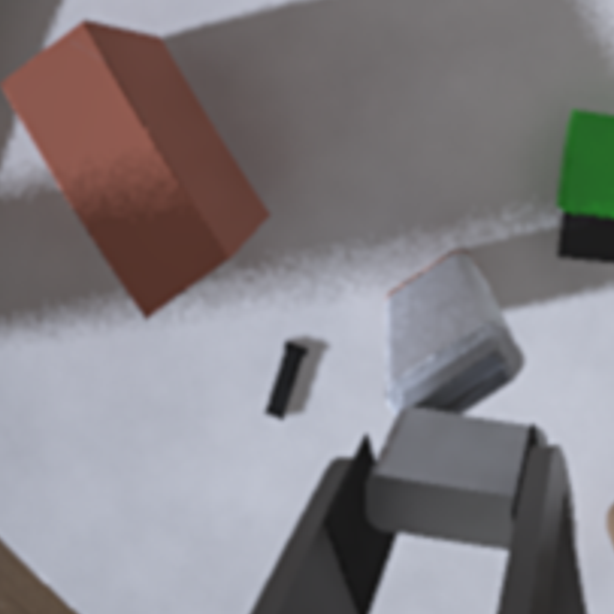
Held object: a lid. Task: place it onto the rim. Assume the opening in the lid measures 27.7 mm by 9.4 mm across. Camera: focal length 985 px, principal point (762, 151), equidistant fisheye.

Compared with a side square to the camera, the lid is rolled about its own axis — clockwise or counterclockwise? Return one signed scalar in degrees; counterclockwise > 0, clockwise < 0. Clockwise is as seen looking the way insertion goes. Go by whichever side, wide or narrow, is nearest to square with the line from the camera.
12.1
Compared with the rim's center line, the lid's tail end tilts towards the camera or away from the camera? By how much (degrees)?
Away, 9.0 degrees
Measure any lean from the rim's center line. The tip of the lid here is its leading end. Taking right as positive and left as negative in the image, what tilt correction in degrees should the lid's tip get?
-17.3°
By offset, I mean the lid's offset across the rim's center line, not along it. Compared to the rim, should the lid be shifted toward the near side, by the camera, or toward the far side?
Toward the near side, 2.5 mm.
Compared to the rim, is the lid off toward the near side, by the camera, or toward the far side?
Toward the far side, 2.5 mm.
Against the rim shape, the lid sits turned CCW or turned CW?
CW
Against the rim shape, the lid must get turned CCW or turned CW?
CCW
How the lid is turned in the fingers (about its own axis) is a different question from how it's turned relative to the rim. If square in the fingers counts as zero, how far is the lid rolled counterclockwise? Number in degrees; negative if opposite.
-14.4
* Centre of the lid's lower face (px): (470, 442)
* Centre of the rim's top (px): (459, 395)
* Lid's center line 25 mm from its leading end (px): (448, 514)
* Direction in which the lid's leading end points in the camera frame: [-0.10, -0.26, 0.96]
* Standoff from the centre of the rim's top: 24.1 mm
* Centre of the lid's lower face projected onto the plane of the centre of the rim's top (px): (461, 405)
